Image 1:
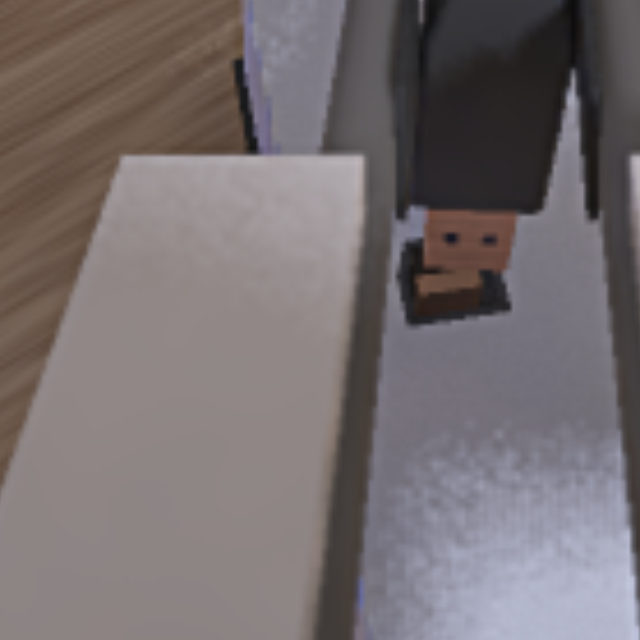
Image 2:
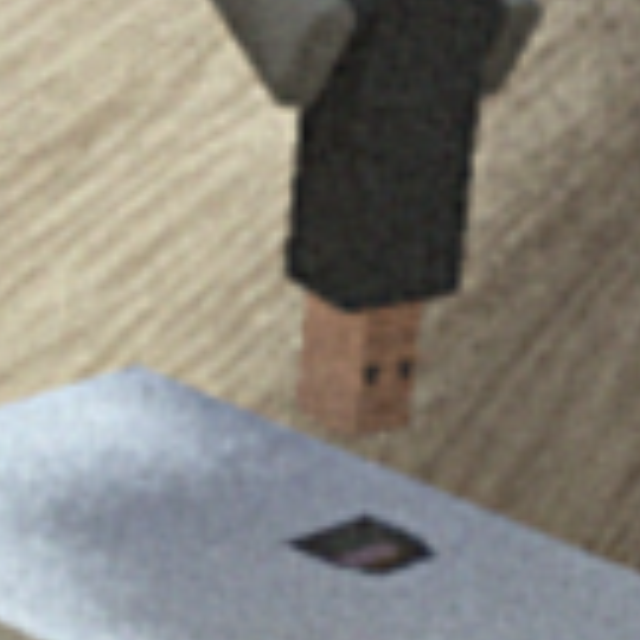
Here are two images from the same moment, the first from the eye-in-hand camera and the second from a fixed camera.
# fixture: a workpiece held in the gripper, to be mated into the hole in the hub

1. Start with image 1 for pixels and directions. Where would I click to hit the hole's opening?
(449, 276)

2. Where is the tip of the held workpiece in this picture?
(465, 238)

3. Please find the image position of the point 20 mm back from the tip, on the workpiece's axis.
(483, 117)

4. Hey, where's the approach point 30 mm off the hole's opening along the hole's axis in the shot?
(475, 104)

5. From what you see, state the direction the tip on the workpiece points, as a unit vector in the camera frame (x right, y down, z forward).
[-0.09, 0.62, 0.78]

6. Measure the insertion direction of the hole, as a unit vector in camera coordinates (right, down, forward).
[-0.09, 0.62, 0.78]

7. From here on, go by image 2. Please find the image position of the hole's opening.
(367, 547)

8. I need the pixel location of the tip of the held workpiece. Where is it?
(357, 419)

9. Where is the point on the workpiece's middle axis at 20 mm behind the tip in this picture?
(379, 197)

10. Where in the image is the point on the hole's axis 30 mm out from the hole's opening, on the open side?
(401, 218)

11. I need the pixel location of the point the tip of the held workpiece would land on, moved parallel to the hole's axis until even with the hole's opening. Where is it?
(345, 539)

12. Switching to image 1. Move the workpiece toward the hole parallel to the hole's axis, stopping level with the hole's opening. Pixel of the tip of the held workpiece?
(456, 296)

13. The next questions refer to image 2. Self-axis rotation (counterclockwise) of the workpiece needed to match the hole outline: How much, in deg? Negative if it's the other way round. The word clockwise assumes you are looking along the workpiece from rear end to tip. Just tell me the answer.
13

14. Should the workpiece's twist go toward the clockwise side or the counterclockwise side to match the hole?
counterclockwise

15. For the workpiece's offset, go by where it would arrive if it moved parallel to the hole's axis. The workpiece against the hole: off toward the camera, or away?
away

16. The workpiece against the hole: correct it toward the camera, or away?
toward the camera
